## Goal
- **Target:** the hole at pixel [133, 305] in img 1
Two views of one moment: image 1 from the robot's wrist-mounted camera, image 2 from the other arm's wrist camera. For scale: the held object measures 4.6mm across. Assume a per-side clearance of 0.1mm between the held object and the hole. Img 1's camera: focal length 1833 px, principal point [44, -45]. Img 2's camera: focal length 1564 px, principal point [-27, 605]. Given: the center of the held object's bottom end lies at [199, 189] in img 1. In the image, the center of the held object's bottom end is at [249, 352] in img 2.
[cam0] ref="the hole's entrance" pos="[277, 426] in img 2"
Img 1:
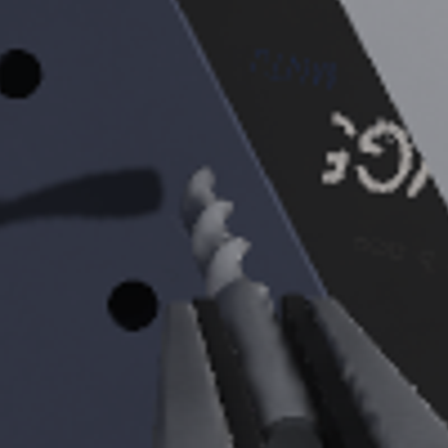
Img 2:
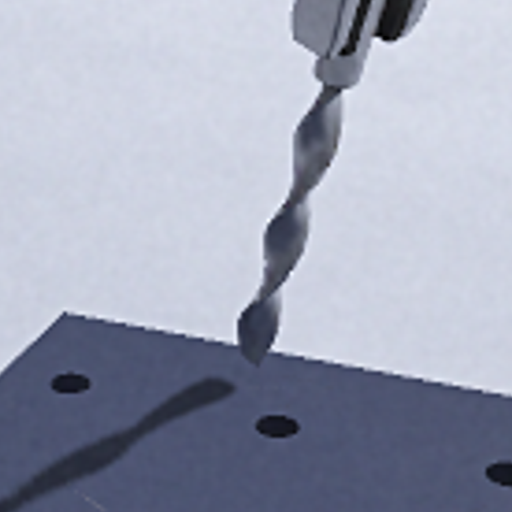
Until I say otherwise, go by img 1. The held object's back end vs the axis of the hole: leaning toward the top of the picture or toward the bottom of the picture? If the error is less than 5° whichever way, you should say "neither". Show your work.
Leading end at [199, 189]
50 mm back along its center line: [270, 391]
If it were straight, that would be at [249, 207]
The difference has a component of 185.3 px toward the bottom of the picture
At about 15.29 px/mm, that's 185.3 / 15.29 = 12.1 mm
Its back end leans asin(12.1 / 50) = 14° that way, so its leading end points toward the top of the picture
Answer: Down
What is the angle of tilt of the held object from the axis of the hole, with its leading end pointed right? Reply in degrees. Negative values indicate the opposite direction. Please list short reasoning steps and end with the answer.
Leading end at [199, 189]
50 mm back along its center line: [270, 391]
If it were straight, that would be at [249, 207]
The difference has a component of 21.3 px right
At about 15.1 px/mm, that's 21.3 / 15.1 = 1.4 mm
Its back end leans asin(1.4 / 50) = 2° that way, so its leading end points left
Answer: -2
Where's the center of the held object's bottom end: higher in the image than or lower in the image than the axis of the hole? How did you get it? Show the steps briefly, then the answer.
Leading end at [199, 189], hole at [133, 305]
Gap along the axis ≈ 2.5 mm
Pushed straight in, it lands at [197, 188]
Its miss has a component of 116.6 px toward the top of the picture
Scale that way ≈ 10.7 px/mm
Offset = 116.6 / 10.7 = 10.9 mm
Answer: Higher
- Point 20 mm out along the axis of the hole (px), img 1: [140, 326]
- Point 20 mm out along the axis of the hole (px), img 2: [291, 250]
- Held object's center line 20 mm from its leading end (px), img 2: [297, 197]
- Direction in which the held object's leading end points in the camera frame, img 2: [-0.12, 0.68, 0.72]
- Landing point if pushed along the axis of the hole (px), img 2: [248, 372]
